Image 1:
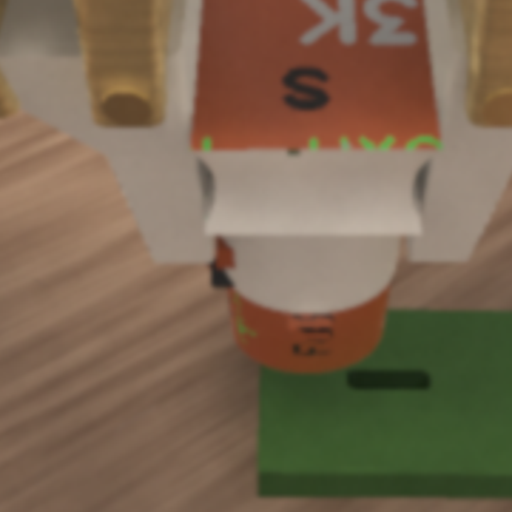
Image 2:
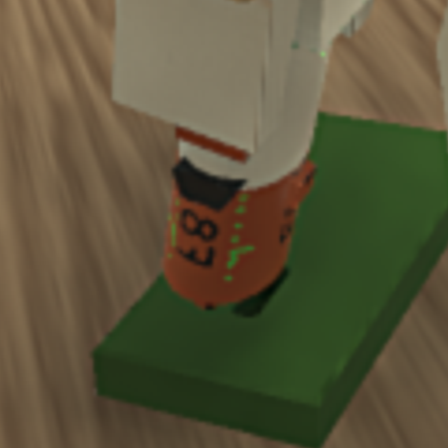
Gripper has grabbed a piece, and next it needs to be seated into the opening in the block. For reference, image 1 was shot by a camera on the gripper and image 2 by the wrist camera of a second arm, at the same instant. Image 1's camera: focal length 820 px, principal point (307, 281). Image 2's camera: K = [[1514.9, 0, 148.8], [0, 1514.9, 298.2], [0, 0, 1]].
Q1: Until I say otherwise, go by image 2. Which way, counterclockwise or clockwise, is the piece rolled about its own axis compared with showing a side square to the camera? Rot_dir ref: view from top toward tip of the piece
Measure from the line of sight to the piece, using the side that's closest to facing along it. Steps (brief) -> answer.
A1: Across its tip, its midline runs from (211, 279) to (231, 288)
Square to the camera, that would run from (210, 281) to (232, 285)
So it's rolled about 19° clockwise
Answer: Clockwise

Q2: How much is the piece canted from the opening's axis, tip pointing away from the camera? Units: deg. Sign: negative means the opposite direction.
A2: 7

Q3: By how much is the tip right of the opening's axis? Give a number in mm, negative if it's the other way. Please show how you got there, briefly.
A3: Tip at (221, 283), opening at (262, 290)
Gap along the axis ≈ 11.0 mm
Pushed straight in, it lands at (225, 344)
Its miss has a component of 39.8 px left
Scale that way ≈ 6.46 px/mm
Offset = 39.8 / 6.46 = 6.2 mm
Answer: -6.2

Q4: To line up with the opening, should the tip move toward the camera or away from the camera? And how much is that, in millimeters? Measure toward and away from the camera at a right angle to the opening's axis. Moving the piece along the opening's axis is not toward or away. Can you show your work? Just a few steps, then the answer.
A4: Image 2: tip at (221, 283), opening at (262, 290)
Image 1: tip at (307, 343), opening at (388, 379)
Let g be the gap along the axis, d the offset away from image 2's camera, and s the offset to the right in image 2
s ≈ -6.2 mm
In image 2 it looks 1.2 mm out along the axis: 0.83 g + 0.55 d + 0.01 s = 1.2
In image 1 it looks -14.9 mm across the axis (right is positive): 0.77 d + 0.64 s = -14.9
Solving: g = 10.9 mm, d = -14.2 mm
Answer: 14.2 mm away

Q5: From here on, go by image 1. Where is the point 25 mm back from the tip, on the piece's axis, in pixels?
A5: (309, 266)

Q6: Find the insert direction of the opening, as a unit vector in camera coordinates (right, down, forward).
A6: [-0.05, 0.69, 0.73]

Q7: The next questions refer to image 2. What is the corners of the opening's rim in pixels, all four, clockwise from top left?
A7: (268, 263), (294, 268), (255, 319), (228, 313)

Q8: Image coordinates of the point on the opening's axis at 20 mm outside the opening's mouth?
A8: (257, 180)

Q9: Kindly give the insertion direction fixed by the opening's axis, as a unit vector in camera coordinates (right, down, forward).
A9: [0.08, 0.83, 0.55]

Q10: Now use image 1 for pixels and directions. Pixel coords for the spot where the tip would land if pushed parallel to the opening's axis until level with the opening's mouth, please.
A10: (304, 381)
